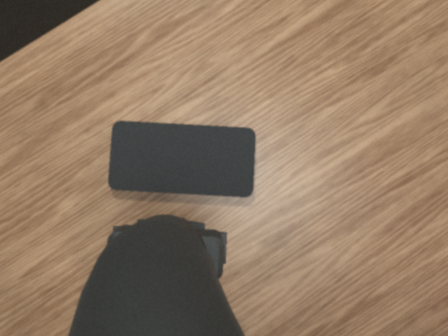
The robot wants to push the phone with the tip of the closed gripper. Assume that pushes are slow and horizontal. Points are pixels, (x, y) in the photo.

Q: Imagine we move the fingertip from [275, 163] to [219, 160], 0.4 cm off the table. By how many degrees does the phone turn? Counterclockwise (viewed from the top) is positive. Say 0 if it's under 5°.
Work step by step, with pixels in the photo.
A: In the photo, it goes mostly left.
The center of mass is at [182, 158].
The push's line passes through the center of mass.
Pushing left, through the center of mass, slides it with almost no turn.
Answer: 0
